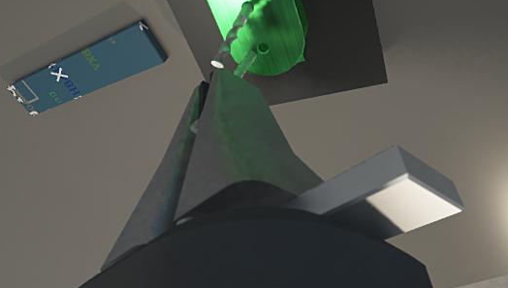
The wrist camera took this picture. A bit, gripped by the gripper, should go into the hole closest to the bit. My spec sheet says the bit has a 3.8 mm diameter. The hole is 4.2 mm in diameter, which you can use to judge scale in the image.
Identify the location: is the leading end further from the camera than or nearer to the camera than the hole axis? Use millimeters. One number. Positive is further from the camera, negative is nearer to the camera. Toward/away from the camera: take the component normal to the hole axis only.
4

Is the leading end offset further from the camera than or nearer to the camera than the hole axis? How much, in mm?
4 mm further
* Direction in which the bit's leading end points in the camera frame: [0.30, -0.47, 0.83]
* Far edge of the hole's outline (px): (261, 52)
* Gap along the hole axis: 1 mm

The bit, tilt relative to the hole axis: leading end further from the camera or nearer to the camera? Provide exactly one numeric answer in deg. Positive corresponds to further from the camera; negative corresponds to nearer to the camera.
5

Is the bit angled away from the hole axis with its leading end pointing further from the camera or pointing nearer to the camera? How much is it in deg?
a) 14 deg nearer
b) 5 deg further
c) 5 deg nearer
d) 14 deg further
b
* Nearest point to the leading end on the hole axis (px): (262, 49)
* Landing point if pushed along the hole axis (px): (252, 53)
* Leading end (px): (252, 55)
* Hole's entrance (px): (263, 48)
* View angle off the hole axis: 28 deg
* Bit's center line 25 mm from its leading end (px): (233, 79)
